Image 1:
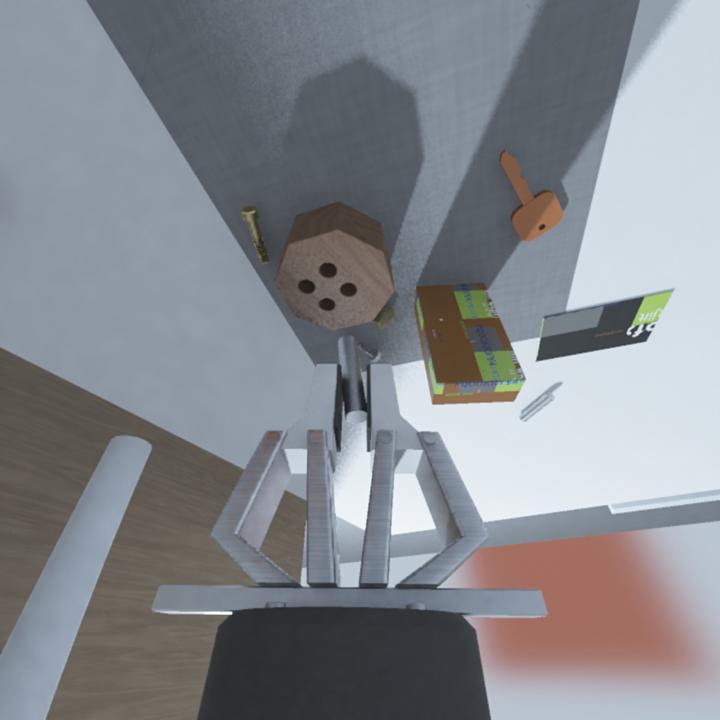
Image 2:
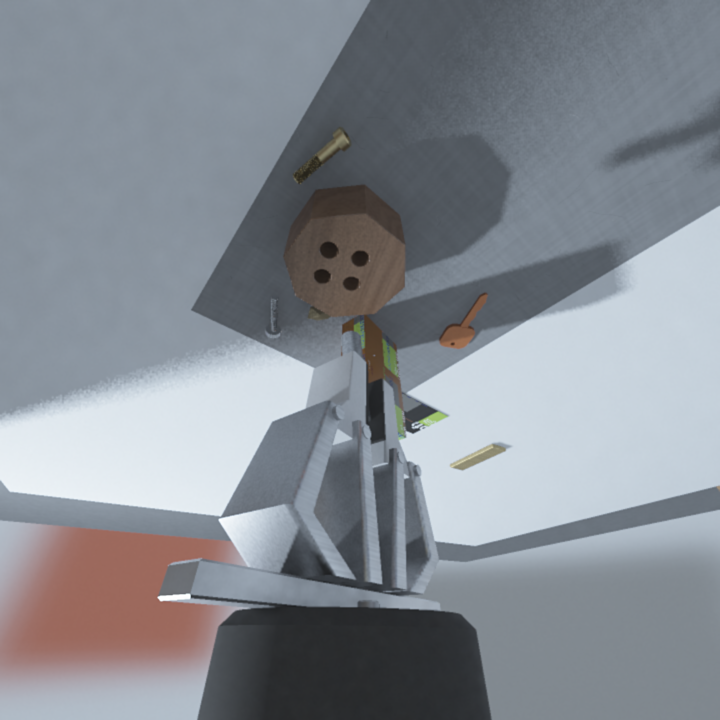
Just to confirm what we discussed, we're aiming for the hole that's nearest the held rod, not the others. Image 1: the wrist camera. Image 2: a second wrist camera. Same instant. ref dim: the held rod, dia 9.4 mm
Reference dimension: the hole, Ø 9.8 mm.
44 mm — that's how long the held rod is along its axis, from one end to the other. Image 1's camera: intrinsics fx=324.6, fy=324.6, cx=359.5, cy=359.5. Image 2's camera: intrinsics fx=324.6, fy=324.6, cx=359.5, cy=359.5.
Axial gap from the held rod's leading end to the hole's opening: 42.0 mm
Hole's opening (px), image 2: [351, 283]

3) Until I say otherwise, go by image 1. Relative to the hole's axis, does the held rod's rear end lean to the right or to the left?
Right

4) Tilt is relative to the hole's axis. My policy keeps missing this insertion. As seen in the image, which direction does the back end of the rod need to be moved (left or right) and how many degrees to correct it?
Left, 5 degrees
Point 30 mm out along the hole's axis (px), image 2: [351, 320]
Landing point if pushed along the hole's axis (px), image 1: [348, 290]
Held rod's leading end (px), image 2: [350, 337]
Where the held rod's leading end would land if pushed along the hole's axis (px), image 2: [351, 284]
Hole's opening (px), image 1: [348, 289]
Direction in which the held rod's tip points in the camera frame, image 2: [-0.09, -0.80, 0.59]
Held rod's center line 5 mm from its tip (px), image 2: [351, 345]
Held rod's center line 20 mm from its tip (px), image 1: [351, 372]
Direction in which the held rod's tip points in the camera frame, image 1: [-0.11, -0.73, 0.68]
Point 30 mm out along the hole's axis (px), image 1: [347, 325]

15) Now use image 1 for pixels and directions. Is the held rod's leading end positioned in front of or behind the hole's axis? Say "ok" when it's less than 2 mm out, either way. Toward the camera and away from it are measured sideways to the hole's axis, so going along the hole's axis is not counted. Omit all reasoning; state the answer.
ok

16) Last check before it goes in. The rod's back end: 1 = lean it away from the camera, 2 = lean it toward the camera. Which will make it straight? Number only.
1

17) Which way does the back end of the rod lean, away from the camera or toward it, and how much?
Toward the camera, 2 degrees.
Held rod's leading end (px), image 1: [347, 342]
